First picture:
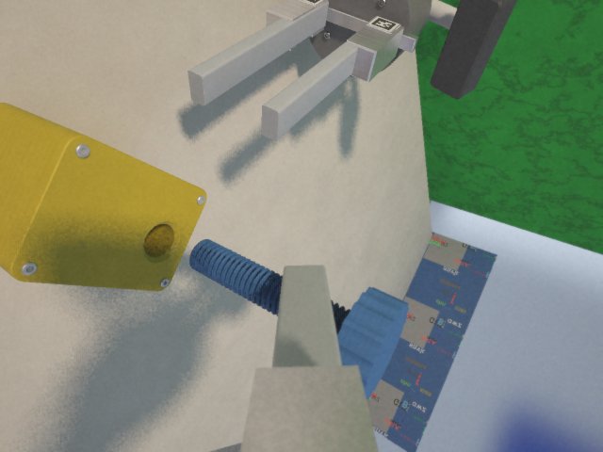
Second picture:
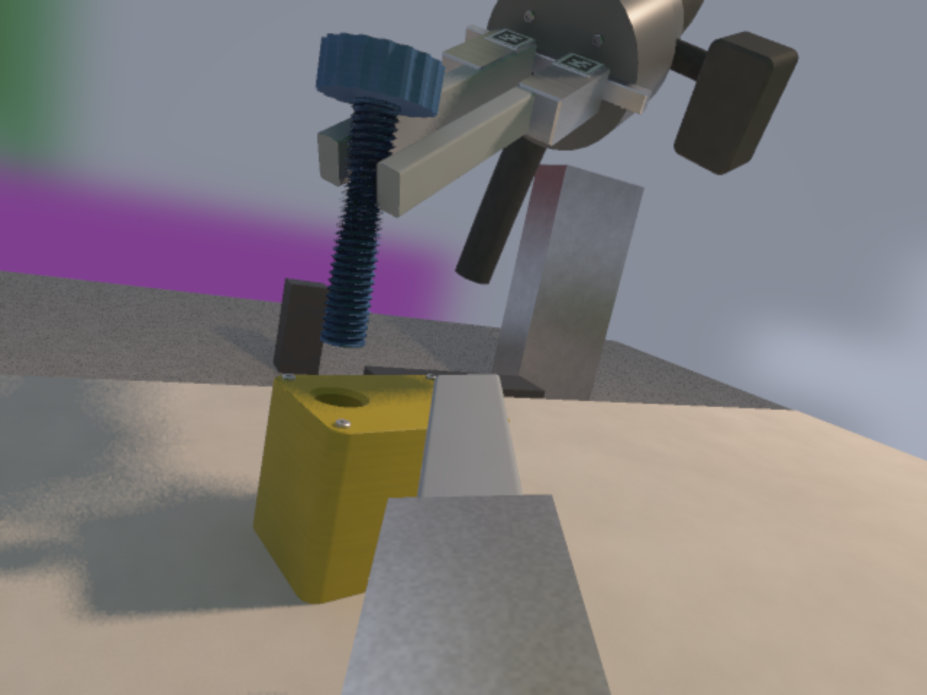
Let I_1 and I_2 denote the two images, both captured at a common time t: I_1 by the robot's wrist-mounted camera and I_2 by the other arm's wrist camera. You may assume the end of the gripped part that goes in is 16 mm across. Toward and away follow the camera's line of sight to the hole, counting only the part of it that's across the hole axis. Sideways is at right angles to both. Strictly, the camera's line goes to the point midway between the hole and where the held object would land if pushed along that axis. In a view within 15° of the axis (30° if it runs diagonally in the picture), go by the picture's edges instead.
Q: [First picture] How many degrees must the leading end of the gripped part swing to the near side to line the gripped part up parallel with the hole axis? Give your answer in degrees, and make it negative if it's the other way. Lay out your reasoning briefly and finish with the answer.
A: Leading end at (201, 254)
50 mm back along its center line: (289, 300)
If it were straight, that would be at (288, 300)
The difference has a component of 1.1 px to the far side
At about 1.0 px/mm, that's 1.1 / 1.0 = 1.1 mm
Its rear end leans asin(1.1 / 50) = 1° that way, so its leading end points to the near side
Answer: -1
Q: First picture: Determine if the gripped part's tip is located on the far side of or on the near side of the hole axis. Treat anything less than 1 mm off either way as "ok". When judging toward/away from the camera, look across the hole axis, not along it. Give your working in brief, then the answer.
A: The first picture: leading end at (201, 254), hole at (162, 242)
The second picture: leading end at (342, 342), hole at (340, 396)
Let g be the gap along the axis, d the offset away from the first picture's camera, and s the offset downward in the first picture
s ≈ -3.7 mm
In the first picture it looks 17.5 mm out along the axis: 0.72 g + 0.69 d + 0.01 s = 17.5
In the second picture it looks 18.5 mm out along the axis: 0.95 g - 0.1 d + 0.3 s = 18.5
Solving: g = 21.0 mm, d = 3.5 mm
Answer: far side
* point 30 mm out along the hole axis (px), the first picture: (206, 266)
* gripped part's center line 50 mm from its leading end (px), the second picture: (364, 194)
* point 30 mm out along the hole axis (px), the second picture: (353, 315)
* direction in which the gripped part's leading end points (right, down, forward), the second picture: [-0.18, 0.96, 0.21]
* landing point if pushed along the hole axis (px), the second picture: (333, 400)
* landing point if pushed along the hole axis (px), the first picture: (171, 238)
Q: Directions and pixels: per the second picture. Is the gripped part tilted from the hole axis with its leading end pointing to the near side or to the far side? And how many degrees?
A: far side, 1 degree
